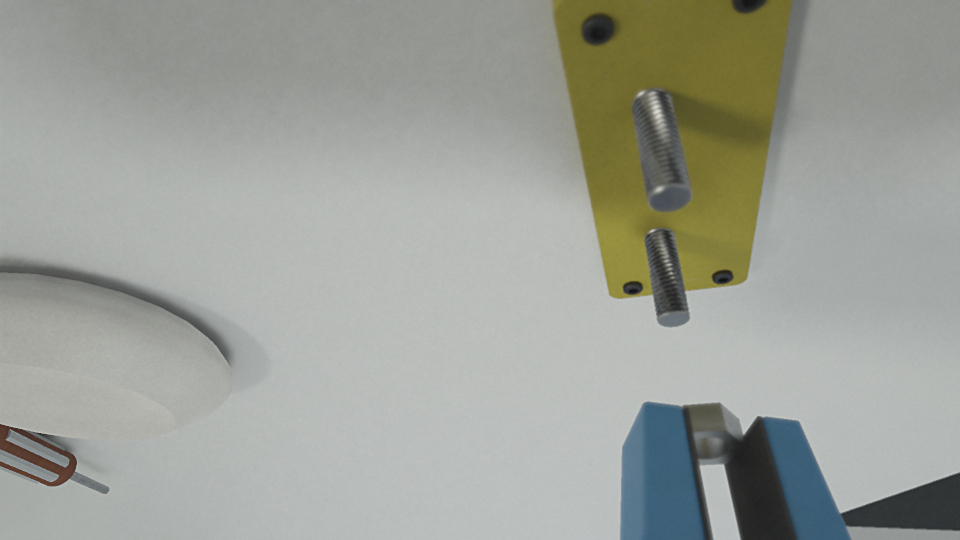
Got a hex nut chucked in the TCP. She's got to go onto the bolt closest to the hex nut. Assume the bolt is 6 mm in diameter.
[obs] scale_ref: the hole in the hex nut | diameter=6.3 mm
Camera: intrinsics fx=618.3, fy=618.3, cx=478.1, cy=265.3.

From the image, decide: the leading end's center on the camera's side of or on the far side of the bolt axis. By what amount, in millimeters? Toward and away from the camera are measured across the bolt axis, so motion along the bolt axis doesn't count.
4 mm to the camera's side
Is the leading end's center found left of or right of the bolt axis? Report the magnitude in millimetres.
2 mm right
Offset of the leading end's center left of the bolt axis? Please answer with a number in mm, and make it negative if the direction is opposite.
-2
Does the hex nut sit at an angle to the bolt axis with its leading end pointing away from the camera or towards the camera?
Away
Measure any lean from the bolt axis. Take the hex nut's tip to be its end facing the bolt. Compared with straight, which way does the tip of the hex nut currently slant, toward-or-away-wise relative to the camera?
Away from the camera
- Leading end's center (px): (701, 419)
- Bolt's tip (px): (673, 320)
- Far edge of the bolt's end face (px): (675, 327)
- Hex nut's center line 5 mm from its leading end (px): (707, 448)
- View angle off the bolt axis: 63.3°
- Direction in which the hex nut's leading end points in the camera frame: [0.09, -0.68, 0.73]
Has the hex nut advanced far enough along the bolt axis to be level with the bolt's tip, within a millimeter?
No
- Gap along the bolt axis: 20 mm
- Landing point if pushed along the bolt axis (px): (681, 309)
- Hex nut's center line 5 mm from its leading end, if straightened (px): (707, 451)
